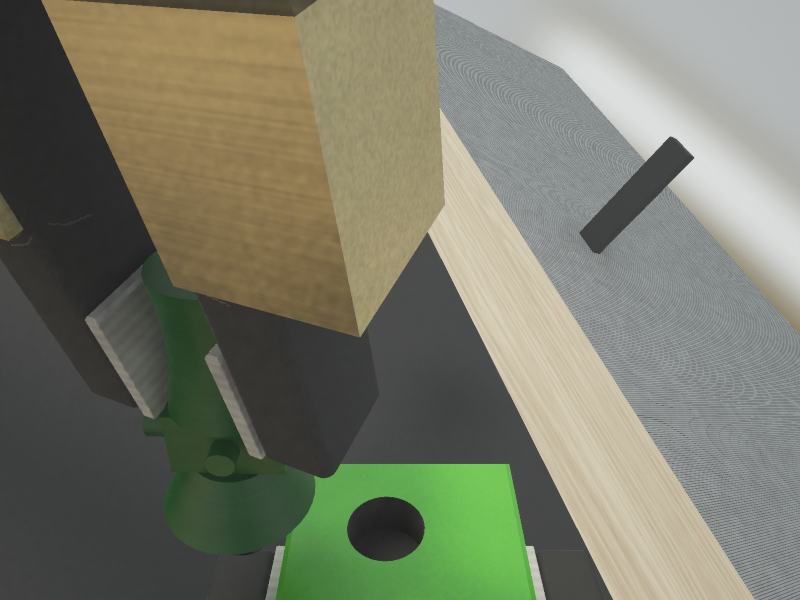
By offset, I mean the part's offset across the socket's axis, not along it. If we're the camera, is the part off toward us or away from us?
toward us
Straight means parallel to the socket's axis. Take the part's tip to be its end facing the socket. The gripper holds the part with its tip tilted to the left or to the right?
The tip is tilted to the left.
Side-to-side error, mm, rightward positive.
-26.5 mm
